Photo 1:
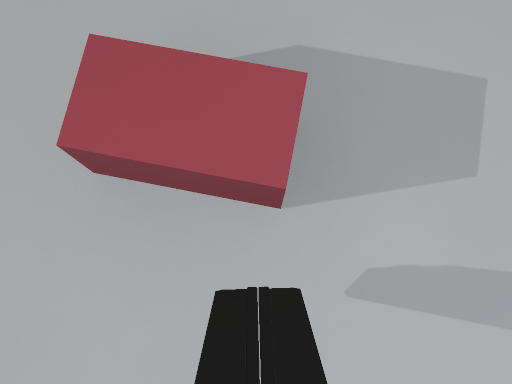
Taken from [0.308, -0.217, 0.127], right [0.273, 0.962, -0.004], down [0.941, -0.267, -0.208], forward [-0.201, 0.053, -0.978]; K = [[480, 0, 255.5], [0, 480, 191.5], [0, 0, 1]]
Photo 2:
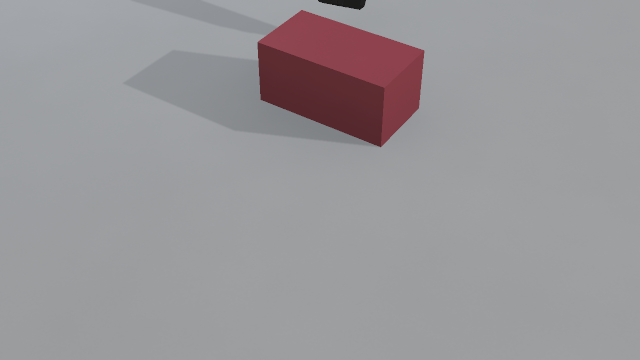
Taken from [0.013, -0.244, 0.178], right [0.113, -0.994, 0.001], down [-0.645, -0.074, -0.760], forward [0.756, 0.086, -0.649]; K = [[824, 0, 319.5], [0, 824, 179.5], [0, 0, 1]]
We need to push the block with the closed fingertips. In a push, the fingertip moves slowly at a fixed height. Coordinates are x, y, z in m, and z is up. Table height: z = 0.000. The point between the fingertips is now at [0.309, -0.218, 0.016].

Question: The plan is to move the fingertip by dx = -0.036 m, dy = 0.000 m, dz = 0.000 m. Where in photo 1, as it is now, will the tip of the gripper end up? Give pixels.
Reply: [218, 151]

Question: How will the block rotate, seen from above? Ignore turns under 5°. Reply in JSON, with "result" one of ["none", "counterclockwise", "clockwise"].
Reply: {"result": "counterclockwise"}

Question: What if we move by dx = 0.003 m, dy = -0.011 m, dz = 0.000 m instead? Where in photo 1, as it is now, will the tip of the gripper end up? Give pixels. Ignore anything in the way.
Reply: [213, 326]

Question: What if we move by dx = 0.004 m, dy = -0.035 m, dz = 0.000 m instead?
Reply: [109, 360]

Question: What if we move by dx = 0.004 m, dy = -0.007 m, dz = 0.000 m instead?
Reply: [233, 327]
